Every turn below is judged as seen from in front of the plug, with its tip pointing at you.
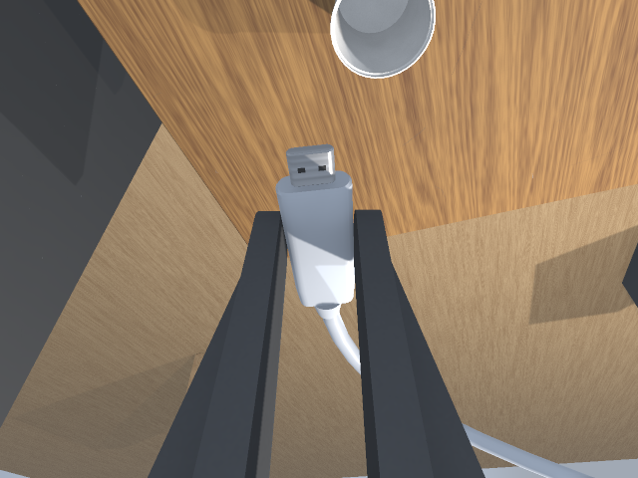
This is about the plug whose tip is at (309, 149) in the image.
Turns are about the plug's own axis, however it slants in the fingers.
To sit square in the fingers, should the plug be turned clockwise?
Yes
